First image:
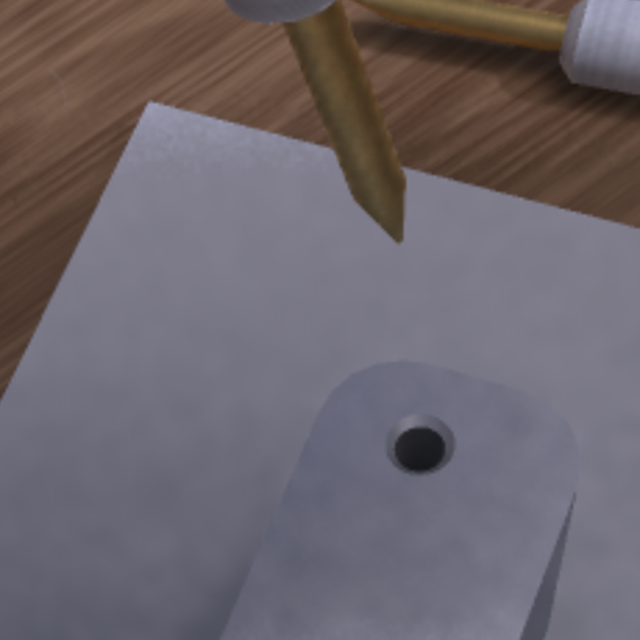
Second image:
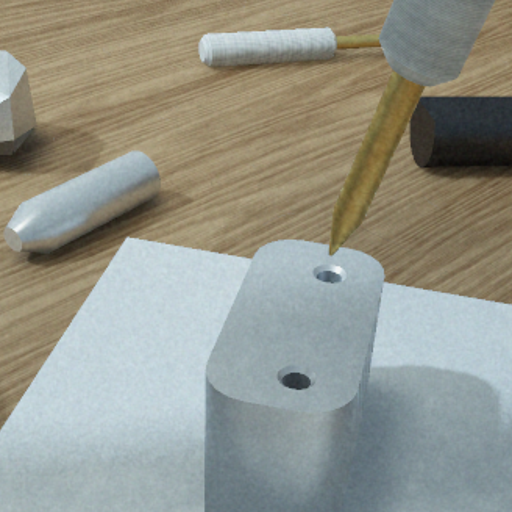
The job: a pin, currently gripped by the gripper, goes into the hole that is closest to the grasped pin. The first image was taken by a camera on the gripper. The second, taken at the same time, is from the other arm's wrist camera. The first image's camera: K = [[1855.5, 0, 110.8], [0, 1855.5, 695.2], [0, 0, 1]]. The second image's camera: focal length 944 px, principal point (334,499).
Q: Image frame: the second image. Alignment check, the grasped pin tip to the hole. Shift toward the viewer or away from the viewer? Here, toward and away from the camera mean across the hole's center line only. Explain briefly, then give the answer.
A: The second image: lower end at (330,254), hole at (296,377)
The first image: lower end at (399,240), hole at (420,444)
Let g be the gap along the axis, d the offset away from the second image's camera, and s the offset to the right in the second image
s ≈ 3.3 mm
In the second image it looks 18.3 mm out along the axis: 0.8 g + 0.6 d - 0.01 s = 18.3
In the first image it looks 17.4 mm out along the axis: 0.49 g - 0.86 d + 0.17 s = 17.4
Solving: g = 26.3 mm, d = -4.6 mm
=> away
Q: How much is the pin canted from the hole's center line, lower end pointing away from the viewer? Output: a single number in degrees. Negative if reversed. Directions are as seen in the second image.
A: 2
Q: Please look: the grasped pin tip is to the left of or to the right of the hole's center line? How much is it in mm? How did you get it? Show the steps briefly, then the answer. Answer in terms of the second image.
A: Lower end at (330,254), hole at (296,377)
Gap along the axis ≈ 26.4 mm
Pushed straight in, it lands at (314,396)
Its miss has a component of 19.9 px to the right
Scale that way ≈ 5.94 px/mm
Offset = 19.9 / 5.94 = 3.4 mm
=> right, 3.4 mm
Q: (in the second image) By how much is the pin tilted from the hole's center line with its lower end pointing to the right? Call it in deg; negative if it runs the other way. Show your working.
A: Lower end at (330,254)
30 mm back along its center line: (416,61)
If it were straight, that would be at (353,40)
The difference has a component of 64.6 px to the right
At about 7.97 px/mm, that's 64.6 / 7.97 = 8.1 mm
Its rear end leans asin(8.1 / 30) = 16° that way, so its lower end points to the left
=> -16
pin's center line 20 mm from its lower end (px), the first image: (334,72)
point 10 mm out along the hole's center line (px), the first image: (422,391)
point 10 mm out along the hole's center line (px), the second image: (301,328)
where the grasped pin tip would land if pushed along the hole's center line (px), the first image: (397,398)
